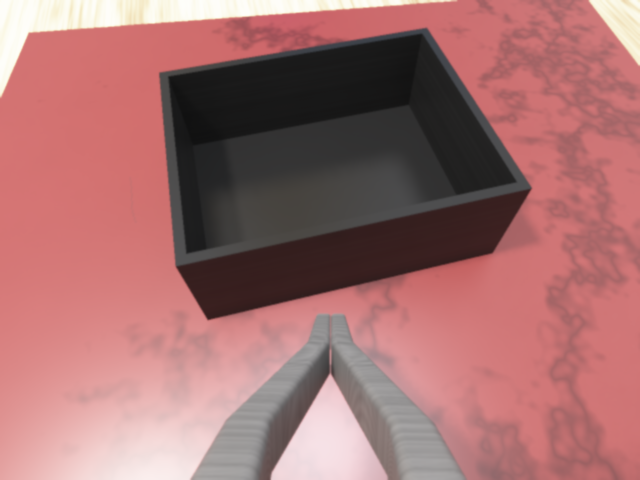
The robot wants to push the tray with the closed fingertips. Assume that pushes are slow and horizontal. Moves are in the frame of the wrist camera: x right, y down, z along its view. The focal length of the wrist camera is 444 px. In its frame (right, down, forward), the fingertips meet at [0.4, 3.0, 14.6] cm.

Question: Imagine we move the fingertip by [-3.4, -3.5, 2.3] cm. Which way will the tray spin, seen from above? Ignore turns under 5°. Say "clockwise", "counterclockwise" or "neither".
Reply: clockwise

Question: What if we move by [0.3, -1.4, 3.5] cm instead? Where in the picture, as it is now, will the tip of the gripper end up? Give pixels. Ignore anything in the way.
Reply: [336, 279]

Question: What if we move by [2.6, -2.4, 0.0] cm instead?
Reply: [410, 257]

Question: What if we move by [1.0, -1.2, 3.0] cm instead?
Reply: [354, 283]

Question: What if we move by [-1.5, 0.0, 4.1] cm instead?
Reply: [292, 310]

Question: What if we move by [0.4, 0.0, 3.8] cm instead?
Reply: [339, 311]

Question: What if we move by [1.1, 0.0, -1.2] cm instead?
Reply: [368, 338]
